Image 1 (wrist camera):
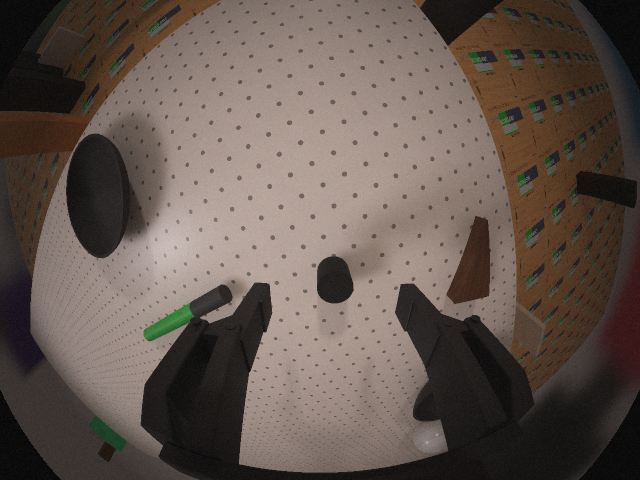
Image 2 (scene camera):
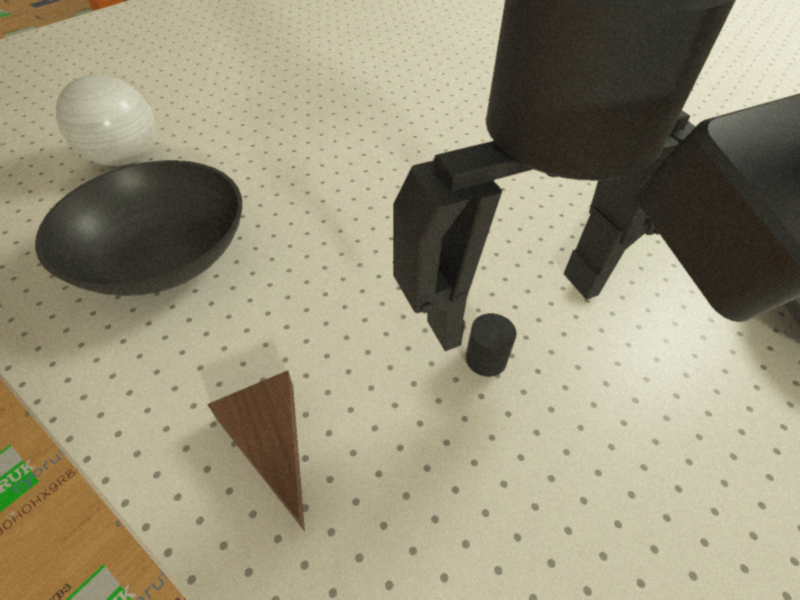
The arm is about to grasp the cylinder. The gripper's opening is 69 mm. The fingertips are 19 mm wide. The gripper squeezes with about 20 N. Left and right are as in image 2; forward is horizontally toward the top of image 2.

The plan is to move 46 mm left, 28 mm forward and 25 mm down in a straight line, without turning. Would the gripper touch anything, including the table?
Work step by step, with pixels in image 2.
Path of the gripper's tip: (515, 307) to (416, 296)
Height above the table: 55 mm to 29 mm
Nothing is in the way.
Answer: No
